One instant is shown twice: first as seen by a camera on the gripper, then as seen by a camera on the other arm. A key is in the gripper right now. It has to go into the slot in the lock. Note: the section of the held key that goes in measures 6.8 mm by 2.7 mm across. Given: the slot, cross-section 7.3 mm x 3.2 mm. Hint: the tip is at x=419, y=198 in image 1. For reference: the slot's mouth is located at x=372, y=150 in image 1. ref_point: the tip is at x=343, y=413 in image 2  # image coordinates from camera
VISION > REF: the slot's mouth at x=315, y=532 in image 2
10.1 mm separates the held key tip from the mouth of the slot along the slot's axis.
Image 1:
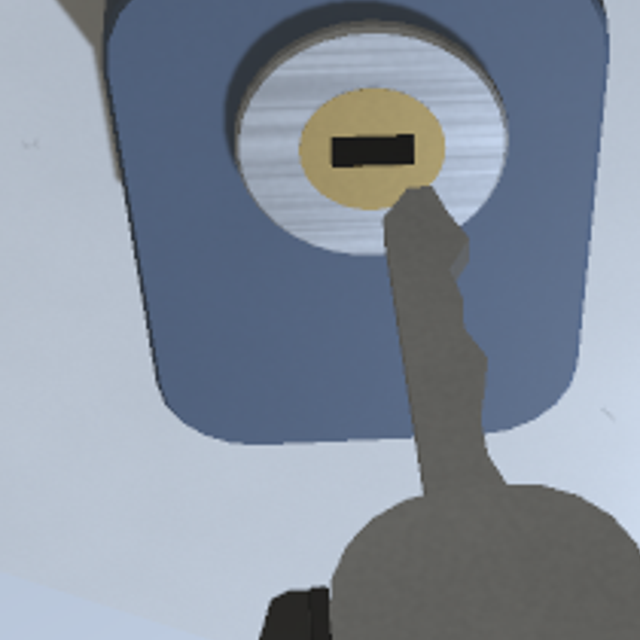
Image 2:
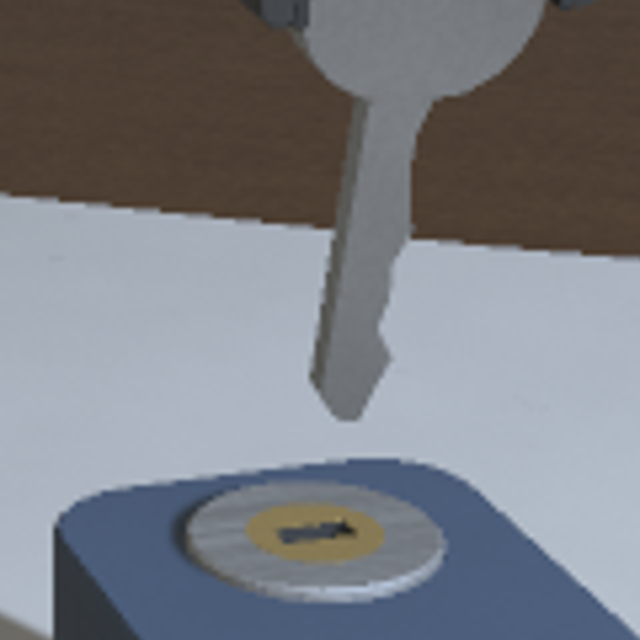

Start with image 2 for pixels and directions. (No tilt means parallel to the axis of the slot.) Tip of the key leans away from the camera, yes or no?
Yes
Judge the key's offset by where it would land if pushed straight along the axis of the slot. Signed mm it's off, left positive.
-2 mm
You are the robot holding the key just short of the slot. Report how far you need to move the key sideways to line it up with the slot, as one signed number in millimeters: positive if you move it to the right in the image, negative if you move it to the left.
-2 mm
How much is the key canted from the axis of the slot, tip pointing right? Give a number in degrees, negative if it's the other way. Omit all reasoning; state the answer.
-6
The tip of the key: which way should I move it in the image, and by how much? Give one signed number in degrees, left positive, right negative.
-6°
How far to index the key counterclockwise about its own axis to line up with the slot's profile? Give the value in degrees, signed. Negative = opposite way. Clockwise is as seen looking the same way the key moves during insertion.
-1
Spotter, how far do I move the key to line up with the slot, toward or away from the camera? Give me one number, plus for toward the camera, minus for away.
+4 mm
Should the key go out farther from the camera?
No
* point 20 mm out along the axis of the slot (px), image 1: x=385, y=308
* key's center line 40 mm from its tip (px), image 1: x=491, y=613
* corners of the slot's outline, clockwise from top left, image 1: x=330, y=136, x=414, y=133, x=414, y=164, x=331, y=167
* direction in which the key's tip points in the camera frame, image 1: [-0.14, -0.86, 0.49]
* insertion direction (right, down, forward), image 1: [-0.08, -0.80, 0.60]
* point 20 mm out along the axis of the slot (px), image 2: x=327, y=324
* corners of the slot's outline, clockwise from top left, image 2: x=272, y=530, x=344, y=520, x=358, y=534, x=285, y=544
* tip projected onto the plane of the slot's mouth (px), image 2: x=337, y=516
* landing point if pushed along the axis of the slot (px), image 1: x=411, y=122
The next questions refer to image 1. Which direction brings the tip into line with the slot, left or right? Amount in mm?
left, 4 mm
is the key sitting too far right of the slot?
yes
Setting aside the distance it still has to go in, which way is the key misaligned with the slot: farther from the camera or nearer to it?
Nearer
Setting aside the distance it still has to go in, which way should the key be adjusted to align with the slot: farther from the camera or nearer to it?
Farther
